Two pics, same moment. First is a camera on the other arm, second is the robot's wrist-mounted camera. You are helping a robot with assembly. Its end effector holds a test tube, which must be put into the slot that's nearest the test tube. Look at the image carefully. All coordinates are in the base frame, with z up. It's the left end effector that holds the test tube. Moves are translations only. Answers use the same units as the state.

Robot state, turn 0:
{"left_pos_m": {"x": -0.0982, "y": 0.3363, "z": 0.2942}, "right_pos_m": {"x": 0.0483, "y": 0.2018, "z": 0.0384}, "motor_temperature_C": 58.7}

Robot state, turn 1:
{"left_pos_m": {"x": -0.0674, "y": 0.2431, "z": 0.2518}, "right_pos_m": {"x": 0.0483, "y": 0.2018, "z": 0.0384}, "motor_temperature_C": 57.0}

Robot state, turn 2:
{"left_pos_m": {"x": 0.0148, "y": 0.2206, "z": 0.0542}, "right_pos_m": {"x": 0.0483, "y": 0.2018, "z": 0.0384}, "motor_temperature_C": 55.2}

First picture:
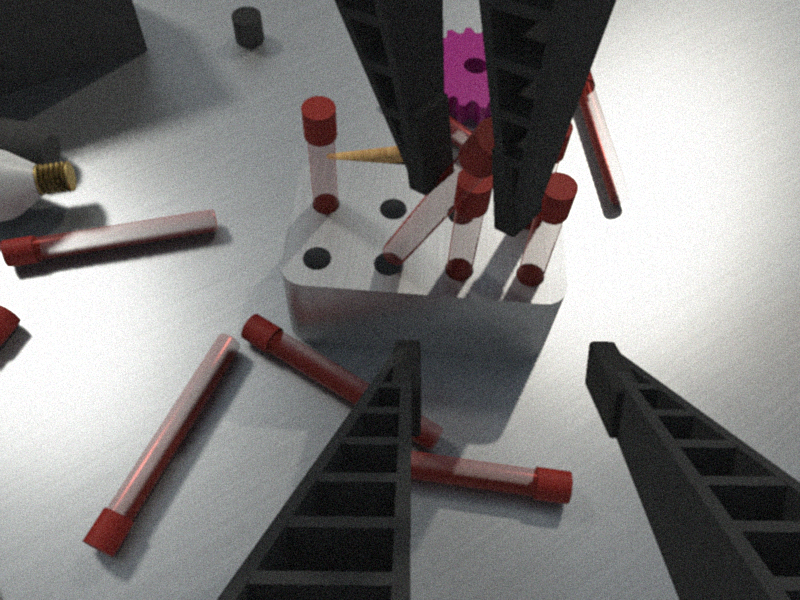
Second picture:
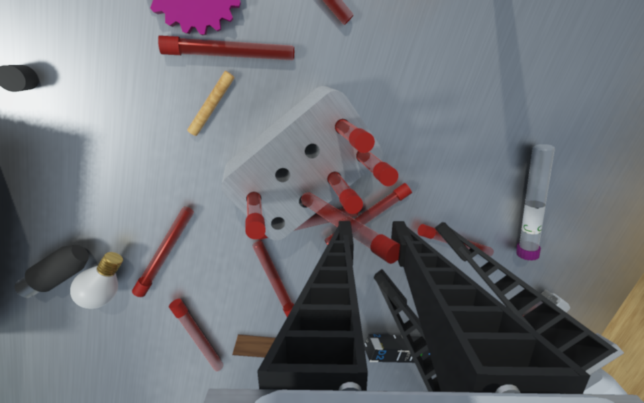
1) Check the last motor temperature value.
55.2 C
